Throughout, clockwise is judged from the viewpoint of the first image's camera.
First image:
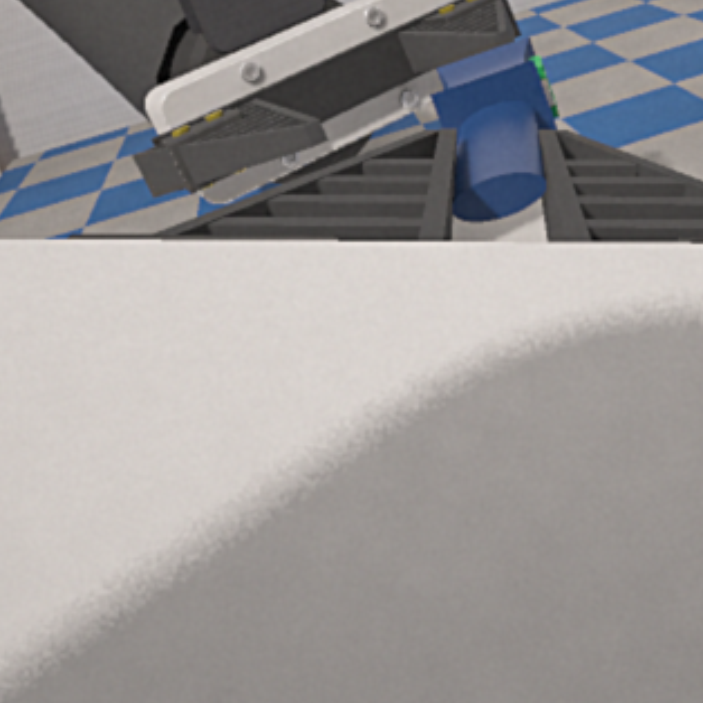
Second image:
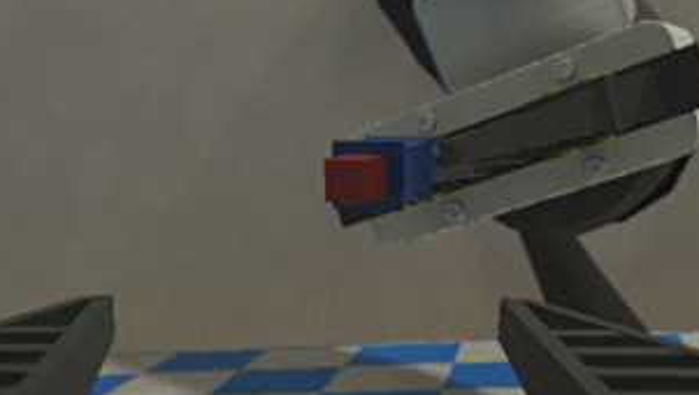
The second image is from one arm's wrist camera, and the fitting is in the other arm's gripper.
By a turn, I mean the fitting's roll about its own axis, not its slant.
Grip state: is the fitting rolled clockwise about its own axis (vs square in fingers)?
No
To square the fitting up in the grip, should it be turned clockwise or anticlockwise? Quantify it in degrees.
Clockwise, 20°
